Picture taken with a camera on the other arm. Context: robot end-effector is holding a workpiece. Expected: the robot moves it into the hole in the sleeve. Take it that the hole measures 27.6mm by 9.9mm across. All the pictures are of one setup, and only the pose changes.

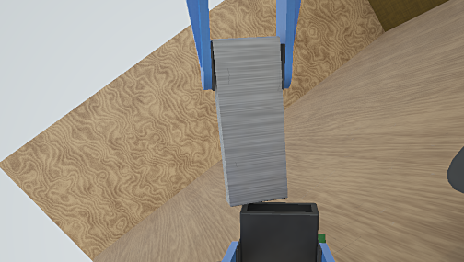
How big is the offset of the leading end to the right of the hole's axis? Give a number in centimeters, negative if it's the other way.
-0.96

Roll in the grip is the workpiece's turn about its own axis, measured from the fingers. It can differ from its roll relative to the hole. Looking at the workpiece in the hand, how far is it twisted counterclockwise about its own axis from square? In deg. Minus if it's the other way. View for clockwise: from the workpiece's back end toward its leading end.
2

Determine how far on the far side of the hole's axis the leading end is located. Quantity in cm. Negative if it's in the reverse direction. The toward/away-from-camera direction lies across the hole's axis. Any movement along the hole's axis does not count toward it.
0.39

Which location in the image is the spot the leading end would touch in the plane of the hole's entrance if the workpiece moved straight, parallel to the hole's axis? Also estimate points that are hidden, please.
(257, 204)

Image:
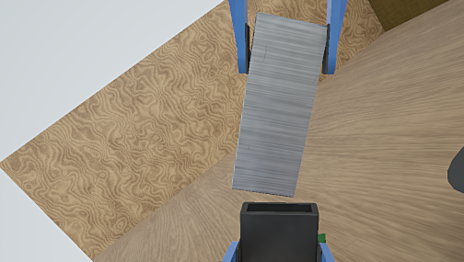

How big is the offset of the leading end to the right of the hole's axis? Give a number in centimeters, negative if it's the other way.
-0.73

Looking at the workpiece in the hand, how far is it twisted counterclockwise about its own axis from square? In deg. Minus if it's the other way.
7

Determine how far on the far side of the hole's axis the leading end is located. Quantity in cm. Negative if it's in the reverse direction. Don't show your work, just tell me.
-0.26

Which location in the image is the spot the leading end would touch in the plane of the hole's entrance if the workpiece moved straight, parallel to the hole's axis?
(262, 209)

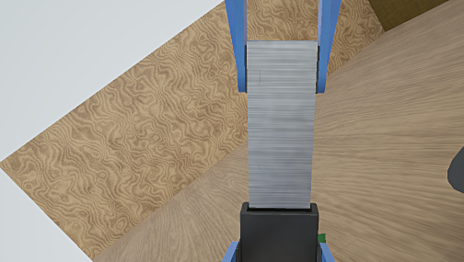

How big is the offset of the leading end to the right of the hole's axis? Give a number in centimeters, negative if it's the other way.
0.00

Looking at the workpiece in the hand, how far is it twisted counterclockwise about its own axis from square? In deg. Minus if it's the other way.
0

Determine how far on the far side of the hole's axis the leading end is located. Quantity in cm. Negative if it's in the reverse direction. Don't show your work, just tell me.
0.00

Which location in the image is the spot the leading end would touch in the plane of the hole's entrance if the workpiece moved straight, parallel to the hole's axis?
(279, 207)

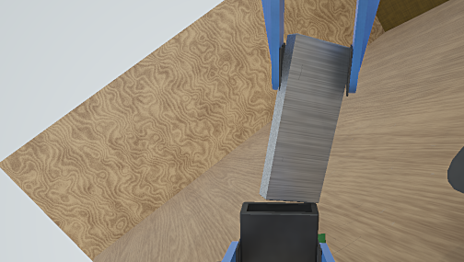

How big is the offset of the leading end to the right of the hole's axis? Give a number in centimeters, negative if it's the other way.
0.41

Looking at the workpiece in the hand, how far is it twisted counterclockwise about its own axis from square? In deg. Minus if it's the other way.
30

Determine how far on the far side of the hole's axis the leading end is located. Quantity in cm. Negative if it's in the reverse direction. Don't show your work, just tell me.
0.46

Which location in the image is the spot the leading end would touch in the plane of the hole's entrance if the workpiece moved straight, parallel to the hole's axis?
(289, 204)

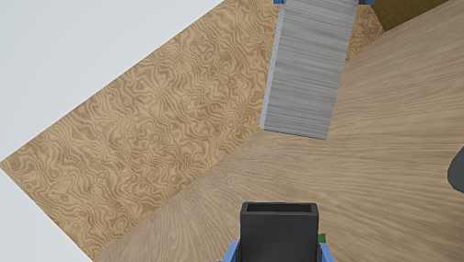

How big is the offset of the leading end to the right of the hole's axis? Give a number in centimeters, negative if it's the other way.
0.47

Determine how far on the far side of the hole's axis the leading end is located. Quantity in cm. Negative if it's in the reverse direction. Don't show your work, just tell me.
-0.36

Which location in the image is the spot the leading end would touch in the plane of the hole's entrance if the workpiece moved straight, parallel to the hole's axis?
(290, 210)
